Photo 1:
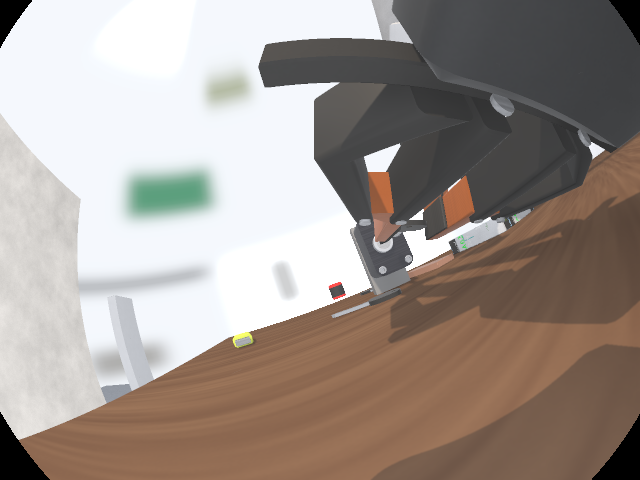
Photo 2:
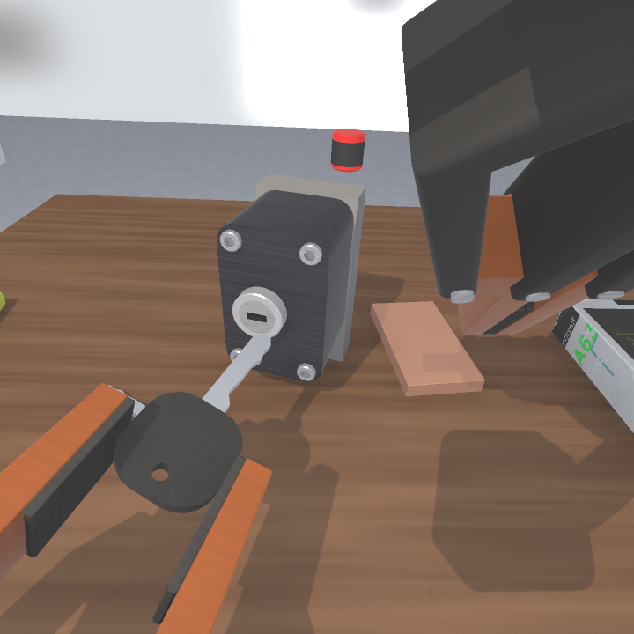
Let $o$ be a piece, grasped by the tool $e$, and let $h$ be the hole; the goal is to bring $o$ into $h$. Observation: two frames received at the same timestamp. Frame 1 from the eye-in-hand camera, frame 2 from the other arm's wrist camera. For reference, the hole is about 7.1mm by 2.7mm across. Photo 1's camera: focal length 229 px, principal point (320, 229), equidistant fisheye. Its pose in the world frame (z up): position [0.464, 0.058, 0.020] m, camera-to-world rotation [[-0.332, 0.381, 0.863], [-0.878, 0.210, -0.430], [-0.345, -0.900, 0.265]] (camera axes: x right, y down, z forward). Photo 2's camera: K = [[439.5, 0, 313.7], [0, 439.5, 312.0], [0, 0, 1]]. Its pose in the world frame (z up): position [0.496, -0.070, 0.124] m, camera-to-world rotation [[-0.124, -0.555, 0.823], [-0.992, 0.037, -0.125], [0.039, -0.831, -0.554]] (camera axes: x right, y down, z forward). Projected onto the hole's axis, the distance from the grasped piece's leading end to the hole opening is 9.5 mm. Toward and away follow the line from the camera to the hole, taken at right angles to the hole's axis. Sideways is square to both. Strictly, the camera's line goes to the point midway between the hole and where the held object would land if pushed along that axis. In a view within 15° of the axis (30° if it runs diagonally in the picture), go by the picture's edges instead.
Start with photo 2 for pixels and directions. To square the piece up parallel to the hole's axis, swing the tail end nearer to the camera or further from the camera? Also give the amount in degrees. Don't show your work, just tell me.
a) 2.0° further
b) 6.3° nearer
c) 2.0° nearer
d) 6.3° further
b
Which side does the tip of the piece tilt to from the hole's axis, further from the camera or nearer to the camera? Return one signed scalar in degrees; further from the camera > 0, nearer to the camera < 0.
-6.3
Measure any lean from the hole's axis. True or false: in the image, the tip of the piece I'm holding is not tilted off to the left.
True
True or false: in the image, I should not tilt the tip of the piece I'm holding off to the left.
False
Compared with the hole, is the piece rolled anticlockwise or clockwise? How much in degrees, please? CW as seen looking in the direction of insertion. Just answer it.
19.6° clockwise
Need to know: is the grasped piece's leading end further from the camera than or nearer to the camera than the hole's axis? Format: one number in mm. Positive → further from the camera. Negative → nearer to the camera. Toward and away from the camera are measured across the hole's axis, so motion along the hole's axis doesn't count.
-4
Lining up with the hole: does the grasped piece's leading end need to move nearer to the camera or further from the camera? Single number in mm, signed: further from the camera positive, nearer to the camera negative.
4
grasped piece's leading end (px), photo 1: (393, 235)
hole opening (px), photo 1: (383, 241)
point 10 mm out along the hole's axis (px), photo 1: (386, 239)
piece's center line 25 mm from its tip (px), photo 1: (400, 230)
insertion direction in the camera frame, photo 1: [0.05, 0.26, 0.96]
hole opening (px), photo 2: (256, 317)
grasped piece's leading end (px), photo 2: (267, 337)
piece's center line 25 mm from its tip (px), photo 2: (222, 394)
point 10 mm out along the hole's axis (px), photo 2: (243, 334)
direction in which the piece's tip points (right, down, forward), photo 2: [0.39, -0.56, 0.74]
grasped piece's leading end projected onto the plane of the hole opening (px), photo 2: (278, 320)
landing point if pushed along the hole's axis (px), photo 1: (390, 238)
